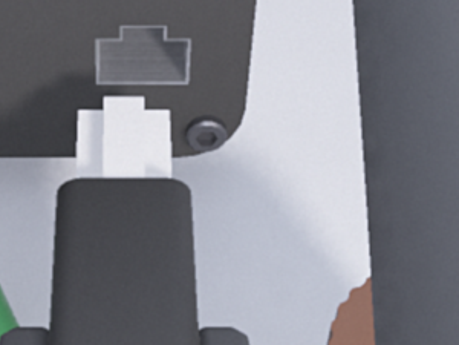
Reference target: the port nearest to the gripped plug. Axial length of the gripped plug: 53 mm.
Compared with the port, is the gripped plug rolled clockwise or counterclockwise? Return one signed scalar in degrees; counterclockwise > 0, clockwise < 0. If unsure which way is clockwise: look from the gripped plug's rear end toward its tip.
0
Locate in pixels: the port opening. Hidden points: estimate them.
[142, 61]
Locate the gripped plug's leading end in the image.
[123, 127]
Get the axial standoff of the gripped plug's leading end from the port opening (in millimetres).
12.8 mm
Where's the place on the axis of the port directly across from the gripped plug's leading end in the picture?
[143, 124]
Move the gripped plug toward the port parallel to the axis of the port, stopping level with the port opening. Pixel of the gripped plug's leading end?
[123, 65]
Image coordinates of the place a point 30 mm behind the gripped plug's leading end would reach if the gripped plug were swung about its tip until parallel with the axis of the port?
[123, 305]
